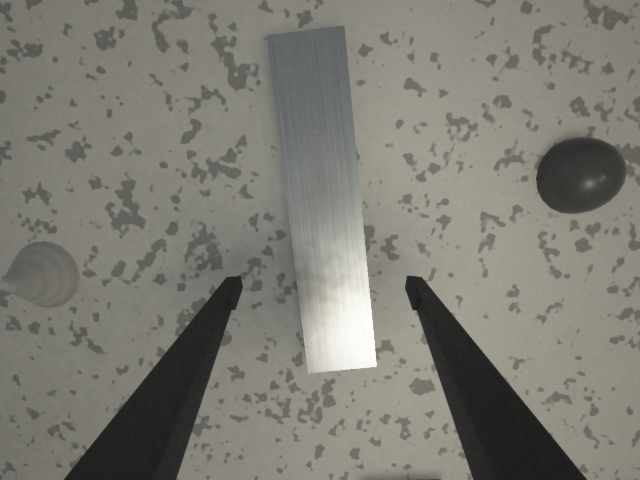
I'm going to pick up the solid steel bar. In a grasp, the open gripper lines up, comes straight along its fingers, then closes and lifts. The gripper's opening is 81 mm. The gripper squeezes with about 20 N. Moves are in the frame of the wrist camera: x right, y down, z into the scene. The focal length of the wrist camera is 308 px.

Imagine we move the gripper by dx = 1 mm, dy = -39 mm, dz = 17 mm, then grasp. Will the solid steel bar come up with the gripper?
Yes

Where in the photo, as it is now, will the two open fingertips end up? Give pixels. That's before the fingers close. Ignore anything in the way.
(250, 206) and (398, 205)
